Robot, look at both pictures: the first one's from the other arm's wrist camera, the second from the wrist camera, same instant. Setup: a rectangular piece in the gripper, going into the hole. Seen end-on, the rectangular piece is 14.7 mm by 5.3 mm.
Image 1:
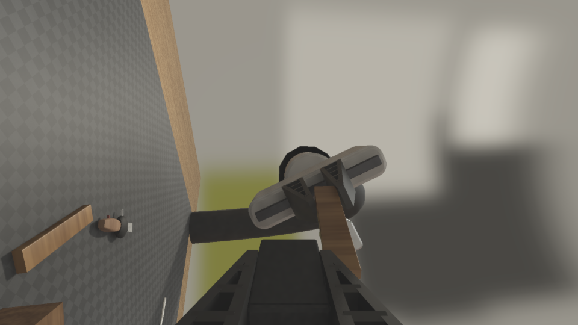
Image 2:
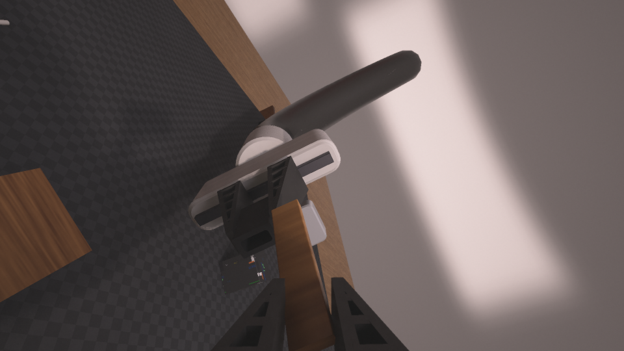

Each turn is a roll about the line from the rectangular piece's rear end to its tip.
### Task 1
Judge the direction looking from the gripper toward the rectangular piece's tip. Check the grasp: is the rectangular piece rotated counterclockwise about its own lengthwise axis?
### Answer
Yes
